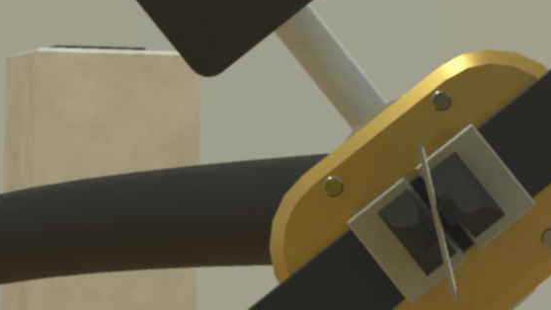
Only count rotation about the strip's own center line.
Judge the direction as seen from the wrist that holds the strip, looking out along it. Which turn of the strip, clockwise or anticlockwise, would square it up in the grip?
Clockwise
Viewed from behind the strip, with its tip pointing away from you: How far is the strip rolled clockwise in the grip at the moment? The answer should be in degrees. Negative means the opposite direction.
-26
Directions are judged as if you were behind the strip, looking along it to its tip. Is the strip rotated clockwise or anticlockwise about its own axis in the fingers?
Anticlockwise
